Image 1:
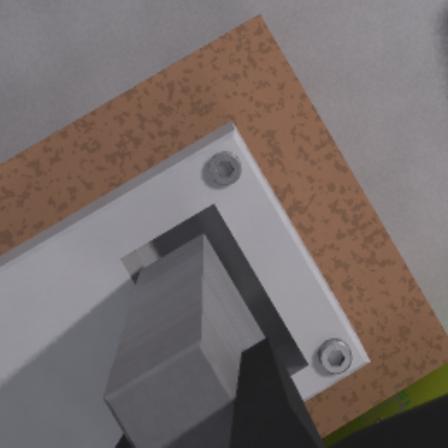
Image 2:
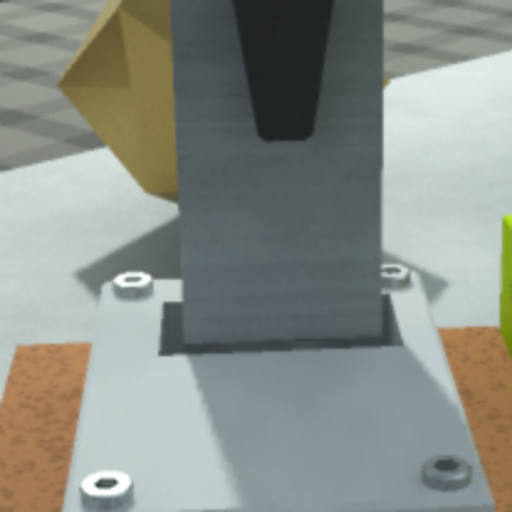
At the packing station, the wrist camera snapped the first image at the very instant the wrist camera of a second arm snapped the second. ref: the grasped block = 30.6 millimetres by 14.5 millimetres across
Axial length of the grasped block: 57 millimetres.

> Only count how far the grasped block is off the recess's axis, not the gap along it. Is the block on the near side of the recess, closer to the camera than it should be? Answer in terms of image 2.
Yes
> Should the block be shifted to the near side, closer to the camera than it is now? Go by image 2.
No
